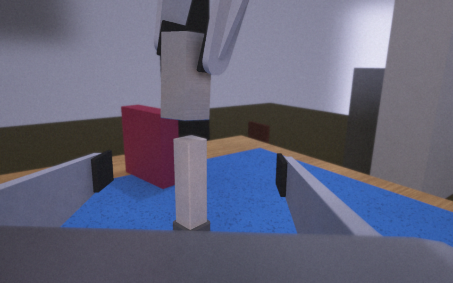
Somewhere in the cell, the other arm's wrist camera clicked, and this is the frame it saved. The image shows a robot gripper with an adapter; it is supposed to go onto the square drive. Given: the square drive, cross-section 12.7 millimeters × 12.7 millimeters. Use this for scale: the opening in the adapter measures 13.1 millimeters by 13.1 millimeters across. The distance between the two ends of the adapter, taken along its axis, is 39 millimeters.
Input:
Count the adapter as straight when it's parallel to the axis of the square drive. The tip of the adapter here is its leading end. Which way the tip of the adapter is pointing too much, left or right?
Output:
It points too much to the left.

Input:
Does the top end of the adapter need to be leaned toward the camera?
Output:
Yes

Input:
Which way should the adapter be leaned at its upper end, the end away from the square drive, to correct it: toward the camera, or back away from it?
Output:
Toward the camera

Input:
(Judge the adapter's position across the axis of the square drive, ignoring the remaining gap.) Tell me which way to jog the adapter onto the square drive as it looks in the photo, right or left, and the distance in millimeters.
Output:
Right, 2.0 millimeters

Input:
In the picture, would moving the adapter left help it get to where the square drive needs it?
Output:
No
